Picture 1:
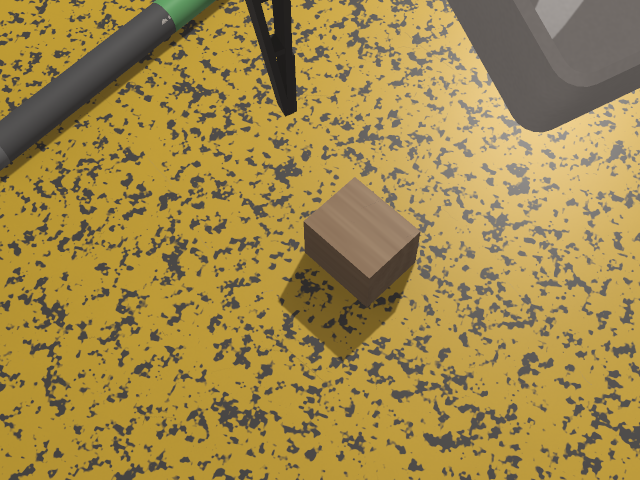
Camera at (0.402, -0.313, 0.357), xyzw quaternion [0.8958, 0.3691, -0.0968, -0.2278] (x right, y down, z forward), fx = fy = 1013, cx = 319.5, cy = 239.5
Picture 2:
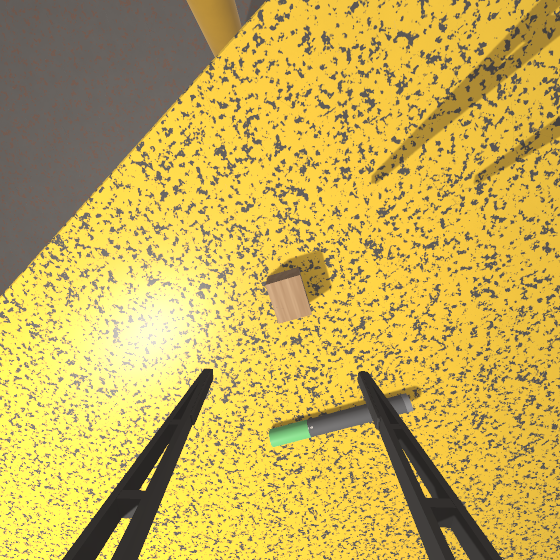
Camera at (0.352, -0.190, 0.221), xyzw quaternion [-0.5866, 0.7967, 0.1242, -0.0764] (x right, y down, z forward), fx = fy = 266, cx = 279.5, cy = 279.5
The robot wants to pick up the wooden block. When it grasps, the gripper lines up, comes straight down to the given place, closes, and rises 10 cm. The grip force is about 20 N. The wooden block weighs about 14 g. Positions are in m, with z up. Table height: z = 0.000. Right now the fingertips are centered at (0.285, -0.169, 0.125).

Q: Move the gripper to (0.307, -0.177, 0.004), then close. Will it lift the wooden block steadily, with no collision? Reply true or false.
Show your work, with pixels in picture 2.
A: Open fingertips: (250, 258) and (323, 259)
Their height above the table: 0.004 m
Way in: clear.
Between the pads: nothing. They close 0.005 m to the side of it.
Answer: false
